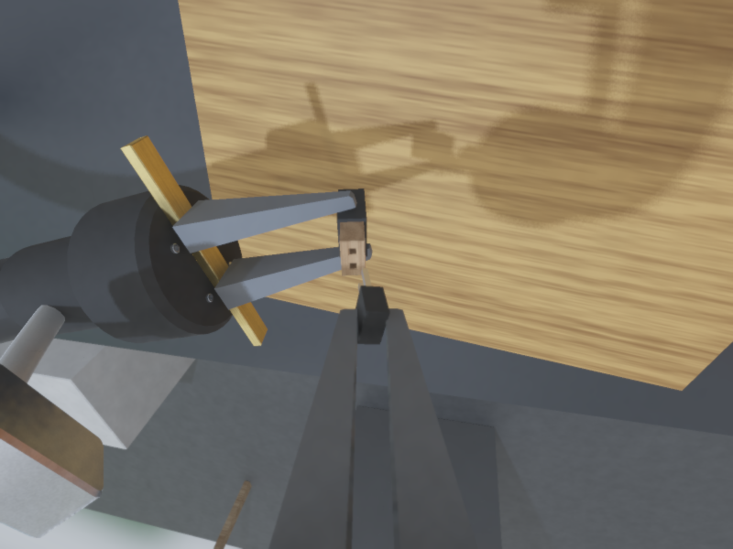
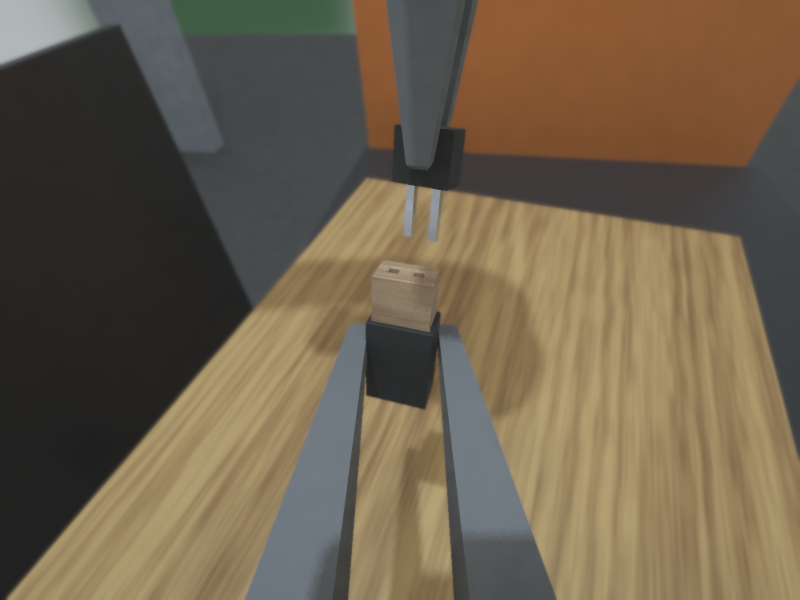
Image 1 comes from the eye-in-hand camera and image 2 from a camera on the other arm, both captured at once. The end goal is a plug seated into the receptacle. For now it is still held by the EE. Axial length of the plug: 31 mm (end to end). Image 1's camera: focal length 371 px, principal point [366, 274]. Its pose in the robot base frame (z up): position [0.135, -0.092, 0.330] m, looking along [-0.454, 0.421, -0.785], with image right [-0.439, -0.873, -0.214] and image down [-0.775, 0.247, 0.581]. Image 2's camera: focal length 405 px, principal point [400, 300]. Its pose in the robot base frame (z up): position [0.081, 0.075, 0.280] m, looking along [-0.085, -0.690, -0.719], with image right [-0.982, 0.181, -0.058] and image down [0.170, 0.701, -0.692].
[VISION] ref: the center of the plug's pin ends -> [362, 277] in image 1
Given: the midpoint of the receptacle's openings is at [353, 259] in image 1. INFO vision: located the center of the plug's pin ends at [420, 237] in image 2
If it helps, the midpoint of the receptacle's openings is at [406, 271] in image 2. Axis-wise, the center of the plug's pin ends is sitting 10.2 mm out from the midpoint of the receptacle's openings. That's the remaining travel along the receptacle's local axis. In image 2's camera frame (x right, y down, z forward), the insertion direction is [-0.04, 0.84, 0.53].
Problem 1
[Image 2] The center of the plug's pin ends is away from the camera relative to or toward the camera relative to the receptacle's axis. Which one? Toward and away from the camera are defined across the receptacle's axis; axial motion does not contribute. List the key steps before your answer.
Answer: Image 2: tip at [420, 237], receptacle at [406, 271]
Image 1: tip at [362, 277], receptacle at [353, 259]
Let g be the gap along the axis, d the offset away from image 2's camera, and s the offset to the right in image 2
s ≈ 3.7 mm
In image 2 it looks 10.5 mm out along the axis: 0.88 g + 0.47 d - 0.01 s = 10.5
In image 1 it looks 4.0 mm across the axis (right is positive): 0.97 d + 0.23 s = 4.0
Solving: g = 10.2 mm, d = 3.2 mm
Answer: Away

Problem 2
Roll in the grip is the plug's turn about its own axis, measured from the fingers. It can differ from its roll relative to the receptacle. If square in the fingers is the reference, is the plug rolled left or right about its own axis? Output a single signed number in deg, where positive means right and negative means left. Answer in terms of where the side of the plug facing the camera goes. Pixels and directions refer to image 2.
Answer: -12

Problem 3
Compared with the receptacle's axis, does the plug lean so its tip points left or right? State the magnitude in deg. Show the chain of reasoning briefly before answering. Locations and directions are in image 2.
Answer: Tip at [420, 237]
10 mm back along its center line: [423, 204]
If it were straight, that would be at [423, 205]
The difference has a component of 0.6 px right
At about 3.46 px/mm, that's 0.6 / 3.46 = 0.2 mm
Its tail end leans asin(0.2 / 10) = 1° that way, so its tip points left
Answer: Left, 1°

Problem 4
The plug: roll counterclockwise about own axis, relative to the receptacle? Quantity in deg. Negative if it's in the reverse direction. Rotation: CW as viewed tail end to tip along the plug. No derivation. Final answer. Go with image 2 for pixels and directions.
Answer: -12

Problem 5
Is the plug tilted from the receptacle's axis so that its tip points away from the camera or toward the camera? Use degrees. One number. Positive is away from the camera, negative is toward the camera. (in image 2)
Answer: -5

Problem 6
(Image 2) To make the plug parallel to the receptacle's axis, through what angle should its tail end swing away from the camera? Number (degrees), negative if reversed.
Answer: -5
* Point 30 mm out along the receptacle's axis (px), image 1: [354, 304]
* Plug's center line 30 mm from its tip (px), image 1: [372, 327]
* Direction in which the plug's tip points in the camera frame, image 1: [-0.14, -0.61, 0.78]
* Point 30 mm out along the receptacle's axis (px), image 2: [411, 173]
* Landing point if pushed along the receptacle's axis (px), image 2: [418, 267]
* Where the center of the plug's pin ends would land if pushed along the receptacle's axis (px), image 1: [361, 264]

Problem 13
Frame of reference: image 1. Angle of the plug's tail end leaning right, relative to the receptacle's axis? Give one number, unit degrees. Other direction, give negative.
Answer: 5
